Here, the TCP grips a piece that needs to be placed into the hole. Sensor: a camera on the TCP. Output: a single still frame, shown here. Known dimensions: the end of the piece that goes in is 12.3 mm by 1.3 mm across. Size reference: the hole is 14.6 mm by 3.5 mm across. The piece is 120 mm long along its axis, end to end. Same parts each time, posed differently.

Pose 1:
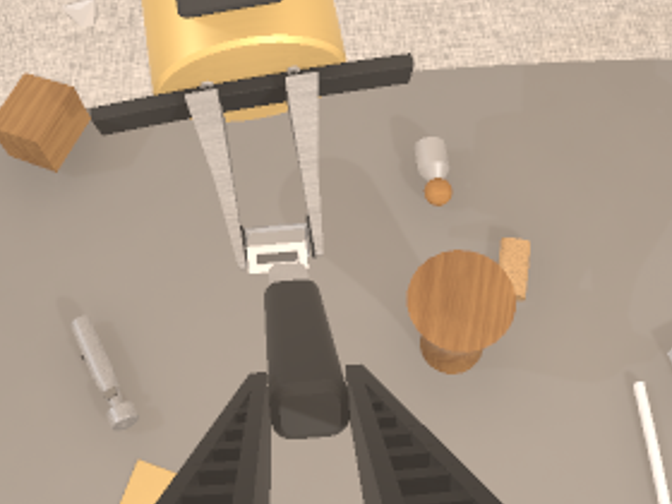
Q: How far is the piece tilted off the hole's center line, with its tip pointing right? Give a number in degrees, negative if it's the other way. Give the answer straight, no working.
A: -2
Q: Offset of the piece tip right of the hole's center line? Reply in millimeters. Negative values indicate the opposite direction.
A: 3.1
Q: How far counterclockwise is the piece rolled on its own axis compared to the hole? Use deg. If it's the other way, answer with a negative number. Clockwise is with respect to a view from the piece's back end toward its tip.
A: 0
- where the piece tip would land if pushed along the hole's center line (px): (286,256)
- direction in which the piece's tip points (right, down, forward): [-0.03, -0.30, 0.95]

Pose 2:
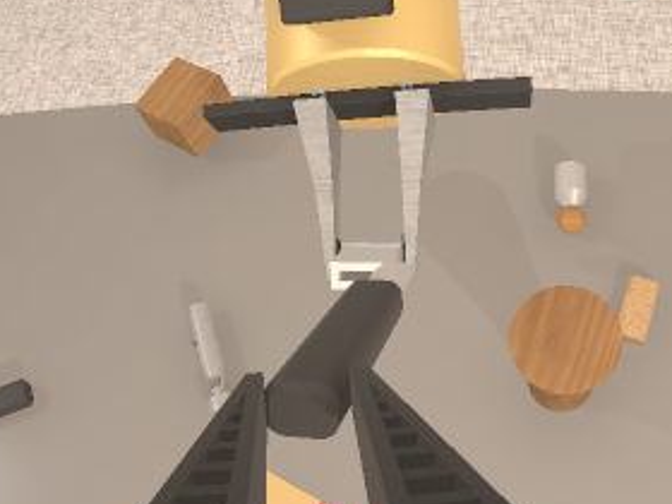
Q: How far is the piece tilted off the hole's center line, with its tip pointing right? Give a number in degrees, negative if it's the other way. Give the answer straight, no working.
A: 3
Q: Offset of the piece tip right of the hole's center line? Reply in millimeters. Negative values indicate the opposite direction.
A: 14.4
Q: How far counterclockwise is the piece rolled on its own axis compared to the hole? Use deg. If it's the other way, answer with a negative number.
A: 1
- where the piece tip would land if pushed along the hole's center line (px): (402,259)
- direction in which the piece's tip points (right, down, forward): [0.31, -0.30, 0.90]

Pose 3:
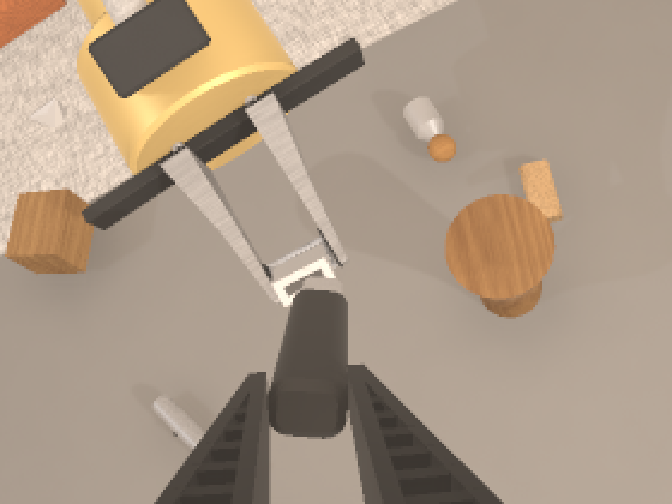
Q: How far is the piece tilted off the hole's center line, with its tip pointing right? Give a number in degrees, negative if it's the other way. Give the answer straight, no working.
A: 4
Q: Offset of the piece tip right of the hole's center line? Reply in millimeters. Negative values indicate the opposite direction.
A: 6.1
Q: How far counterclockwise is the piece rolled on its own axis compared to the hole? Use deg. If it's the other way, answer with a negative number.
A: -31
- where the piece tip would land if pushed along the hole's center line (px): (321,271)
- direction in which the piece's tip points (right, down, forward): [0.08, -0.26, 0.96]

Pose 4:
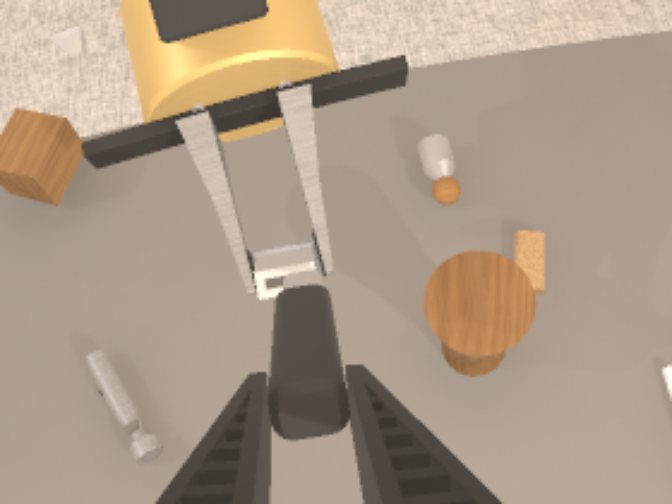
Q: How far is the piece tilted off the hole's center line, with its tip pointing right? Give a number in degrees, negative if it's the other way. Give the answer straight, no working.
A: 1
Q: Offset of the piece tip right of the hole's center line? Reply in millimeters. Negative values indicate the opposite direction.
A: 5.3
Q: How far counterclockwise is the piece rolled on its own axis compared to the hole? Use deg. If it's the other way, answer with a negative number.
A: -1
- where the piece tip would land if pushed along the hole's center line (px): (302,271)
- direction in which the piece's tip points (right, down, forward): [0.02, -0.28, 0.96]

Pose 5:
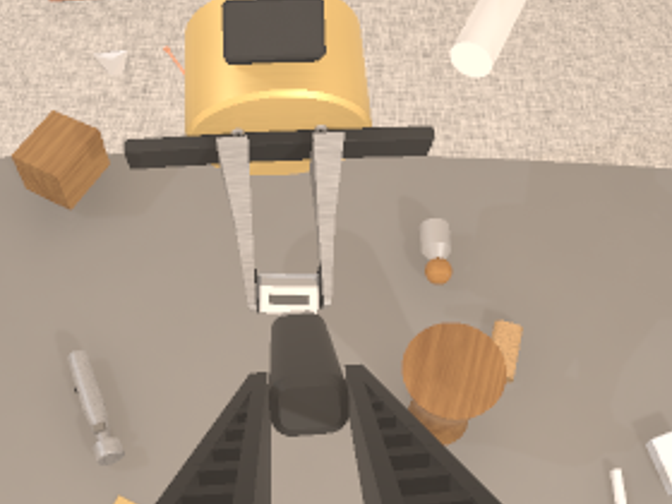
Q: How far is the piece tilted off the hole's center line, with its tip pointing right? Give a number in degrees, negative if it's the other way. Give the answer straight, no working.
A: 0
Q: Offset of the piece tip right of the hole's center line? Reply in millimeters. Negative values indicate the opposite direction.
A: 2.0
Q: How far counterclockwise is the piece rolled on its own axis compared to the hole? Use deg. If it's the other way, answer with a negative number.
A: 7
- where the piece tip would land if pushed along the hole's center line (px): (294,303)
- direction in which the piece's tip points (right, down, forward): [0.00, -0.15, 0.99]

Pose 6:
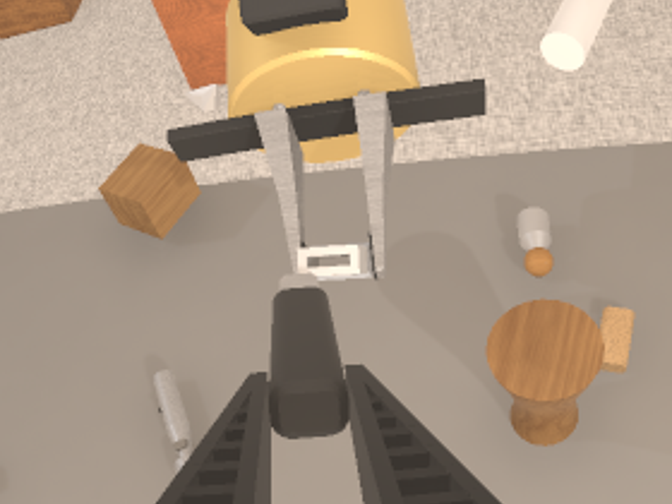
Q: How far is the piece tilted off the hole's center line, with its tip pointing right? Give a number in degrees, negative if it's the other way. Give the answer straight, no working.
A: -12
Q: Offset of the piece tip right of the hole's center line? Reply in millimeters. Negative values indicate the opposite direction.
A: -10.0
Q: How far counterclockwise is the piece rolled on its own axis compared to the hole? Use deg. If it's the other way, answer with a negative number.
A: 0
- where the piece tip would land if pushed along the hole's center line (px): (298,274)
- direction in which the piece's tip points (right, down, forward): [0.01, -0.27, 0.96]

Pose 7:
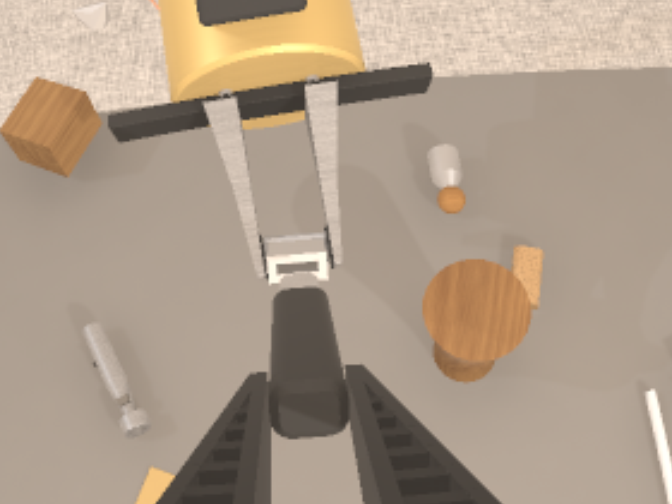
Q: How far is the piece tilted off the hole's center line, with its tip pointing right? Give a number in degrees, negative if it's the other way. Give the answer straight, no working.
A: 0
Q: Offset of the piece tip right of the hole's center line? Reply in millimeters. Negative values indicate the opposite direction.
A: 0.0
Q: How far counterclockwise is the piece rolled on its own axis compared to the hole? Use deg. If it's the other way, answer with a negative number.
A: 0
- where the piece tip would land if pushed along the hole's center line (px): (297,267)
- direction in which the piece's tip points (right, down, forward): [0.01, -0.27, 0.96]

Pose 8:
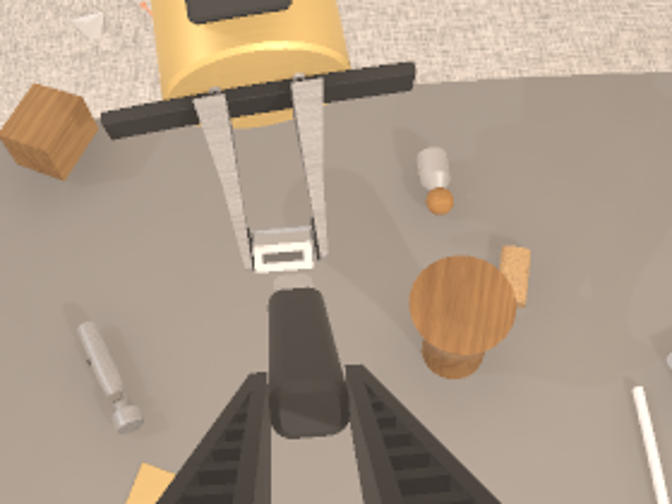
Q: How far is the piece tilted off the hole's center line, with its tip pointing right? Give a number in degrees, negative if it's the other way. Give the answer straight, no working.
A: -1
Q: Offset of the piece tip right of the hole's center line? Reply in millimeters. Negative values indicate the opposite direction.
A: 3.1
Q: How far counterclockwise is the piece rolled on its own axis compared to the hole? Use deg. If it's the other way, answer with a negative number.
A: 0
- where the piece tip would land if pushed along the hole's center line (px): (291,265)
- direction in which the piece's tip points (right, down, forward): [-0.01, -0.27, 0.96]
